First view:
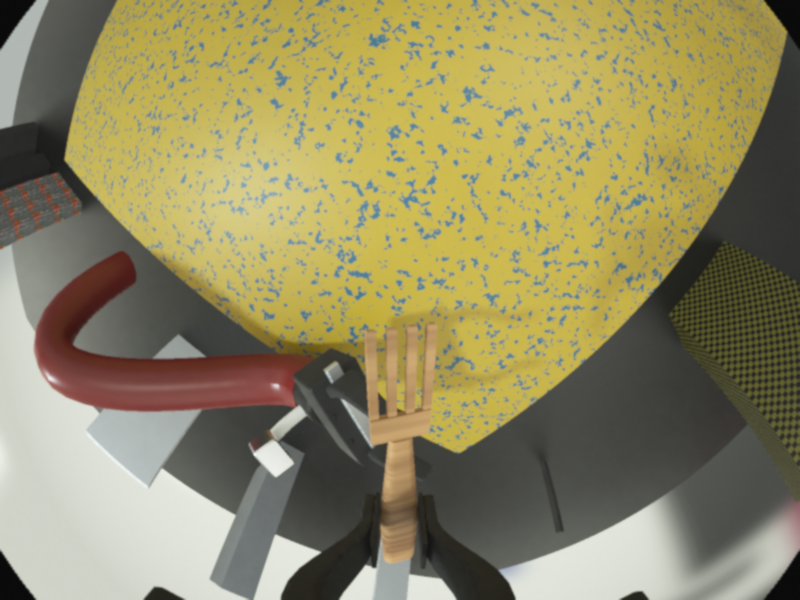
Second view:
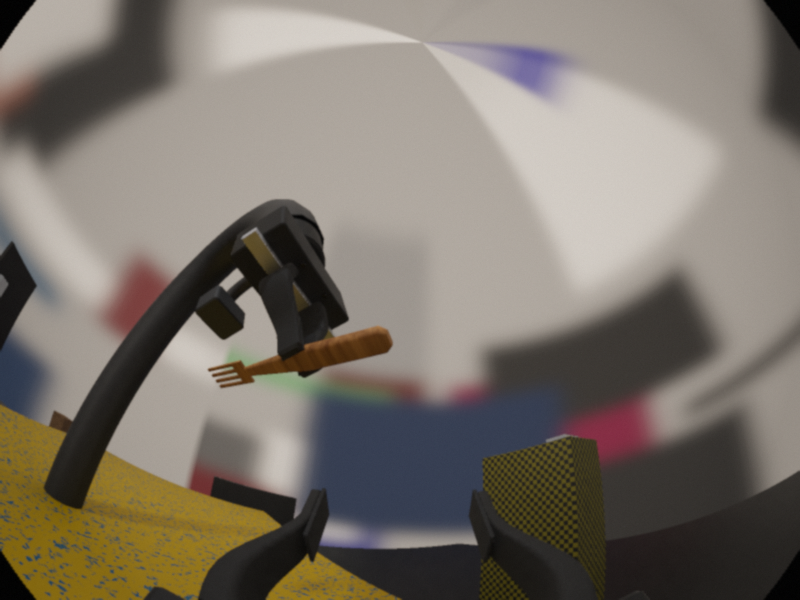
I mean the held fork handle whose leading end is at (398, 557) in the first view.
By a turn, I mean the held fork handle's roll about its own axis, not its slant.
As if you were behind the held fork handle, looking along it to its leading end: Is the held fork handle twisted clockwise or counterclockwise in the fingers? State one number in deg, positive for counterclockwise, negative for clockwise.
18

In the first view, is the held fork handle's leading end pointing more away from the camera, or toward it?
away

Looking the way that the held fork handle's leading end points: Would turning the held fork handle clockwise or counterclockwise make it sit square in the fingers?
clockwise

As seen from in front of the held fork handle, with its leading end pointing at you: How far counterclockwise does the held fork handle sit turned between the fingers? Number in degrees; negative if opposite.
-18
